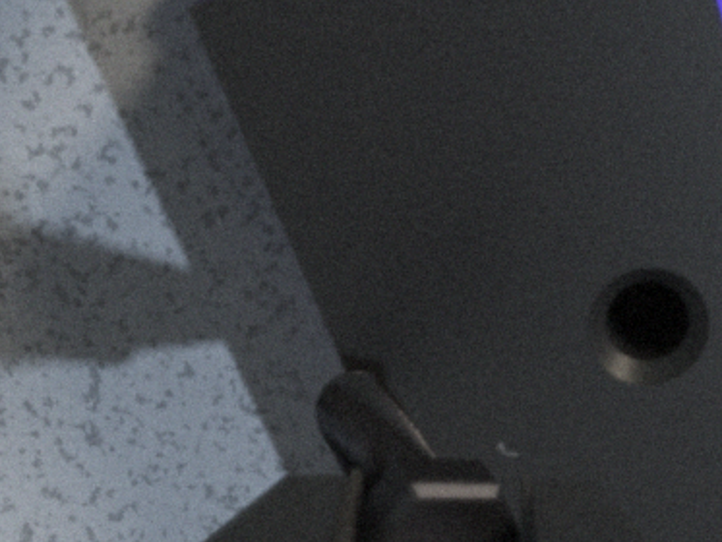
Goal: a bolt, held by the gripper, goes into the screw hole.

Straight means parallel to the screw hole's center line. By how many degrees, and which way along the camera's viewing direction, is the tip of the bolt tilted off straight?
1.8° toward the camera
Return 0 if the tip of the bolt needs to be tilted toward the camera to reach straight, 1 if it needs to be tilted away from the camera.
1
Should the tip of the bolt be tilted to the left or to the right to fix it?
The tip should be tilted to the right.
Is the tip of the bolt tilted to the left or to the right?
The tip is tilted to the left.
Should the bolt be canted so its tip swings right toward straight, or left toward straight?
Right
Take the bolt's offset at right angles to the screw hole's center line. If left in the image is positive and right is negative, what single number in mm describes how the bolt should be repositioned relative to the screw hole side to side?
-28.7 mm
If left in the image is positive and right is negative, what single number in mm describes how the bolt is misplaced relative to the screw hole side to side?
+28.7 mm
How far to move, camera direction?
6.7 mm toward the camera.
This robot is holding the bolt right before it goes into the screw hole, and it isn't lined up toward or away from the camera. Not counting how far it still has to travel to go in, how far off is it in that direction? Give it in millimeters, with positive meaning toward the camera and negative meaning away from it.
-6.7 mm
